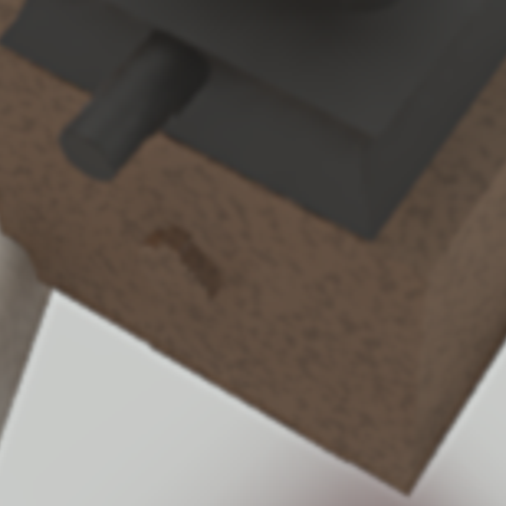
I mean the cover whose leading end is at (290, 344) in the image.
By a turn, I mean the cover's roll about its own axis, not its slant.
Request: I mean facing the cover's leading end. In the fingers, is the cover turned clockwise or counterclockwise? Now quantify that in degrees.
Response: 31° counterclockwise

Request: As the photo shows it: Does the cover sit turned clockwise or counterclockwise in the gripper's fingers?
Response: clockwise

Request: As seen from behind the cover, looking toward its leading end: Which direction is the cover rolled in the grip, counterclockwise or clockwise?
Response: clockwise

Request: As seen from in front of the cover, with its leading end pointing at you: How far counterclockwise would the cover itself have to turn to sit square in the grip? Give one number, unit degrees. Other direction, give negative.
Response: -31
